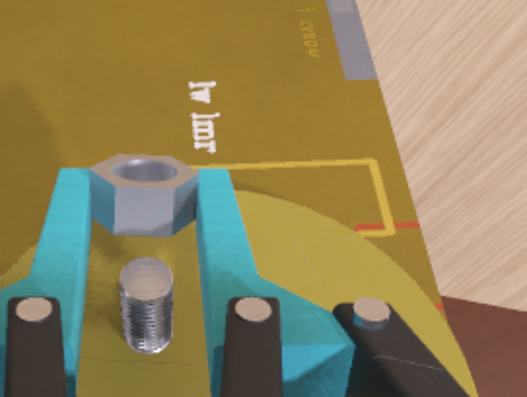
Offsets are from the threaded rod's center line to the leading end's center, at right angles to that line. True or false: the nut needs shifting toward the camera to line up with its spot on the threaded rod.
True
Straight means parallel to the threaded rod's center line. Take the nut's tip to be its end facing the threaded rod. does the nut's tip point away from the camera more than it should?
no
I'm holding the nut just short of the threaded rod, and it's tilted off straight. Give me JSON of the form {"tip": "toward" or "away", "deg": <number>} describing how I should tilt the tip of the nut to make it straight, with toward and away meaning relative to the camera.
{"tip": "away", "deg": 31}
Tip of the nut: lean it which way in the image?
Right
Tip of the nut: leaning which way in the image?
Left
